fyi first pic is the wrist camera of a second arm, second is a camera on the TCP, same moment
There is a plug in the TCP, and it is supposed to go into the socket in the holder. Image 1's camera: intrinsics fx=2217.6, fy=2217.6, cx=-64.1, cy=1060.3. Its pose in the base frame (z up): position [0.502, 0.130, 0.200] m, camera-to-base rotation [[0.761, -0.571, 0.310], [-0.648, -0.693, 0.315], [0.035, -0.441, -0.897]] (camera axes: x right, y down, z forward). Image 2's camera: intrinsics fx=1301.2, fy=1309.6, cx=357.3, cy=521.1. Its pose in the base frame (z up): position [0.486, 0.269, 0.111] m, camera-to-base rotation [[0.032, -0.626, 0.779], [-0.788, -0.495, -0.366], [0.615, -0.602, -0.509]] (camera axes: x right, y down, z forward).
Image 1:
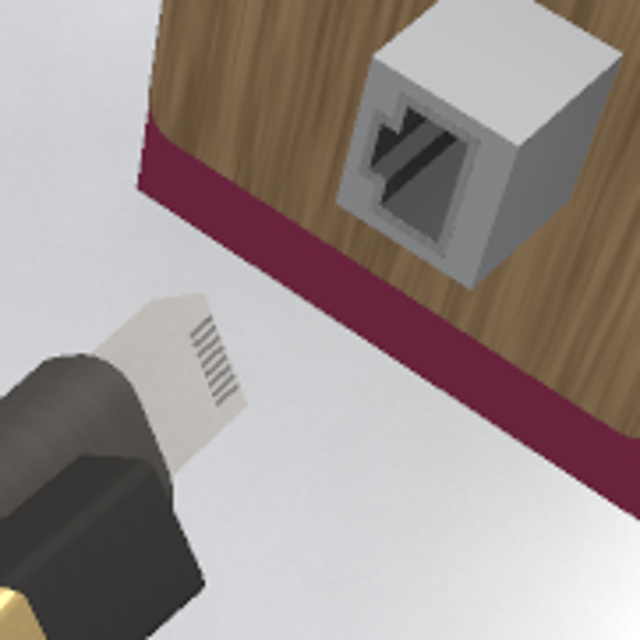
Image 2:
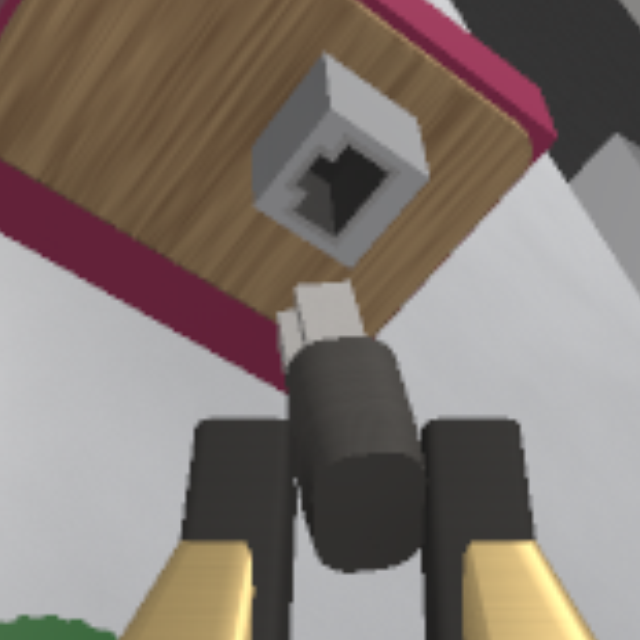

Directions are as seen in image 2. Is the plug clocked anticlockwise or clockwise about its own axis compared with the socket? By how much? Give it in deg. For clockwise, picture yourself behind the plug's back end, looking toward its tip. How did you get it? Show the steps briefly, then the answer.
Across its tip, its midline runs from (286, 327) to (359, 320)
Matched to the socket, that would run from (293, 307) to (351, 340)
So it's rolled about 38° anticlockwise
=> 38° anticlockwise
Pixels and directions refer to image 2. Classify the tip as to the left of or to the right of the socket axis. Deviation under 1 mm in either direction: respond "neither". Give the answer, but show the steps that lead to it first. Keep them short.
Tip at (323, 324), socket at (341, 192)
Gap along the axis ≈ 30.2 mm
Pushed straight in, it lands at (311, 197)
Its miss has a component of 29.9 px to the left
Scale that way ≈ 7.26 px/mm
Offset = 29.9 / 7.26 = 4.1 mm
=> left
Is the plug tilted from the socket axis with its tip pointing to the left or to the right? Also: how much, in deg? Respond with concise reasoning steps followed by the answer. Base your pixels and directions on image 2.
Tip at (323, 324)
30 mm back along its center line: (362, 484)
If it were straight, that would be at (337, 490)
The difference has a component of 25.0 px to the right
At about 9.59 px/mm, that's 25.0 / 9.59 = 2.6 mm
Its back end leans asin(2.6 / 30) = 5° that way, so its tip points to the left
=> 5° left
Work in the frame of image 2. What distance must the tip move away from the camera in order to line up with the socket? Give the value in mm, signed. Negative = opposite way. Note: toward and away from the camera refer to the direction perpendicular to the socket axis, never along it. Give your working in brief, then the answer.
Image 2: tip at (323, 324), socket at (341, 192)
Image 1: tip at (201, 351), socket at (422, 176)
Let g be the gap along the axis, d the offset away from image 2's camera, and s the offset to the right in image 2
s ≈ -4.1 mm
In image 2 it looks 15.0 mm out along the axis: 0.49 g + 0.87 d + 0.02 s = 15.0
In image 1 it looks 24.6 mm out along the axis: 0.73 g + 0.25 d - 0.64 s = 24.6
Solving: g = 29.9 mm, d = 0.5 mm
=> -0.5
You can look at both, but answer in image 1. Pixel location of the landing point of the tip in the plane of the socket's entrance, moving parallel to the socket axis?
(392, 185)
